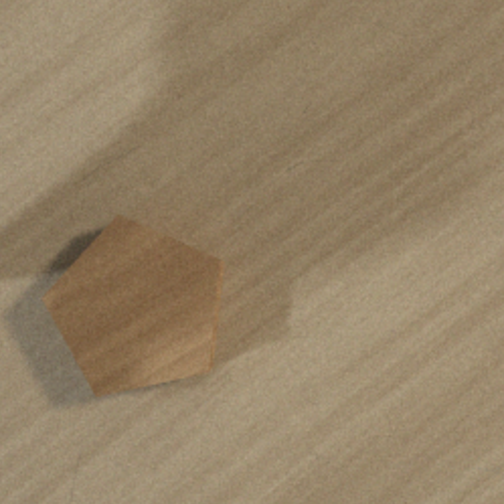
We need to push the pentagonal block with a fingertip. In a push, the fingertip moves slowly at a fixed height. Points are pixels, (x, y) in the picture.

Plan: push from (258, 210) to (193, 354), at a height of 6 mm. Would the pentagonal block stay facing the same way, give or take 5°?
No.

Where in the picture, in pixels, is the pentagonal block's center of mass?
(141, 307)

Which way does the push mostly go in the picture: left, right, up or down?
down
